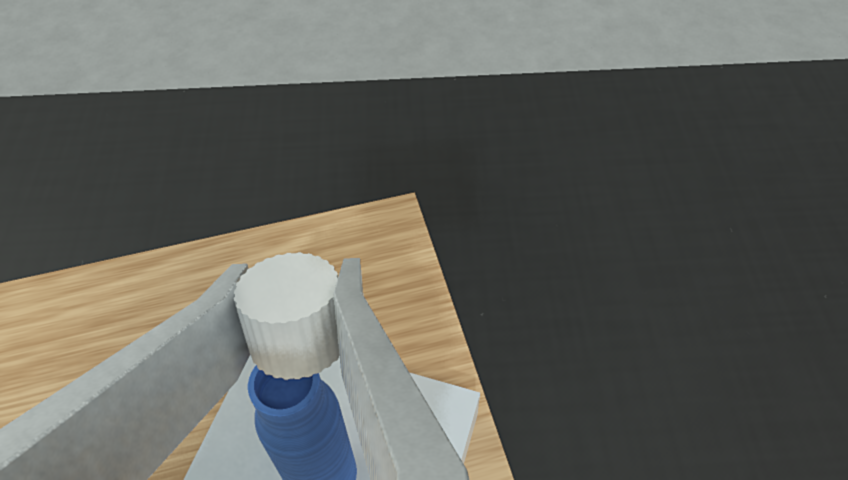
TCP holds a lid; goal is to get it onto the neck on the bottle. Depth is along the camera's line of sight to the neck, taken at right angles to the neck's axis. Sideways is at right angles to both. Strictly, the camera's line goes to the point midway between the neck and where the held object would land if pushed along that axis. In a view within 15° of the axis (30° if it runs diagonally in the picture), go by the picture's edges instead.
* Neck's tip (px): [283, 381]
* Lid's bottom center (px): [299, 341]
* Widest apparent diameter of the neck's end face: 74 px
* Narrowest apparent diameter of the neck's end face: 64 px
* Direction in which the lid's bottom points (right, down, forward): [0.05, 0.78, 0.62]
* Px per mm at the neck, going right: 4.0
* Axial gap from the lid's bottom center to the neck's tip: 18.3 mm
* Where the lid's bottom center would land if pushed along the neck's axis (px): [310, 374]
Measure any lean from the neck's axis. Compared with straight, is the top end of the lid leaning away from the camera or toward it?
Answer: Away
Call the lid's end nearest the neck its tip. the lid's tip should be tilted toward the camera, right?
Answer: no
